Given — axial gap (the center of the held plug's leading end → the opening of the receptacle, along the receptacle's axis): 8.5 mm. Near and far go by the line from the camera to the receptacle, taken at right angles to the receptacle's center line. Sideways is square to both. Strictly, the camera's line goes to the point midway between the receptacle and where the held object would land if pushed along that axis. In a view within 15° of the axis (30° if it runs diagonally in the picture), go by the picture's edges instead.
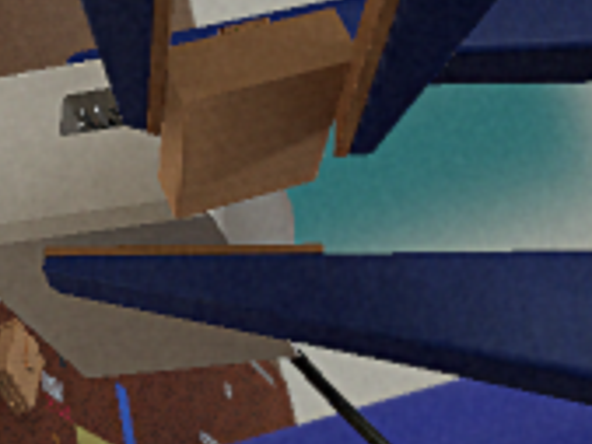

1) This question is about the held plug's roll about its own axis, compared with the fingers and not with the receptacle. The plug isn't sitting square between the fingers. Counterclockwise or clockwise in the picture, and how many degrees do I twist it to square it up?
Clockwise, 25.7°
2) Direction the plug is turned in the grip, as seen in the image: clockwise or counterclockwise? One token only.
counterclockwise
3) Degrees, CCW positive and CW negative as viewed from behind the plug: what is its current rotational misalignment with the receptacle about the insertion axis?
21.4°
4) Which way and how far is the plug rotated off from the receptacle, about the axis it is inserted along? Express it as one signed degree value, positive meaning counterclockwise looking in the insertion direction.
+21.4°
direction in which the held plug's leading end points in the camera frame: [-0.06, 0.55, 0.83]
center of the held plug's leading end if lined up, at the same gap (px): (102, 74)
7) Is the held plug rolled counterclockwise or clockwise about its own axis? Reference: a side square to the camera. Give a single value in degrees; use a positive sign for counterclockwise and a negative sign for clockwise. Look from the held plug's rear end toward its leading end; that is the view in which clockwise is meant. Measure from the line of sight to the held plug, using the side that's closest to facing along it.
+30.4
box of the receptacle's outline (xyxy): [58, 73, 186, 136]
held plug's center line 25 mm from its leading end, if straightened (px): (179, 71)
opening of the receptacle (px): (122, 105)
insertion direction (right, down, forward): [0.30, 0.50, 0.81]
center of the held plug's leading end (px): (237, 178)
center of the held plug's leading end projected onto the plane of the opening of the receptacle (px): (253, 207)
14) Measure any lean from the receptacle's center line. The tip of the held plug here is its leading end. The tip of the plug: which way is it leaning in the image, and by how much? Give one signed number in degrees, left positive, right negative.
19.8°
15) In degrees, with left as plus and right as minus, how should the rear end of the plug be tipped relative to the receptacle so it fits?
+19.8°
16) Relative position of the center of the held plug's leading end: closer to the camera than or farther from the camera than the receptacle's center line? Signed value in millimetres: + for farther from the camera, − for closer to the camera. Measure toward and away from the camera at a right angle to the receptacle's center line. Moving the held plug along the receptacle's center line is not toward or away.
-29
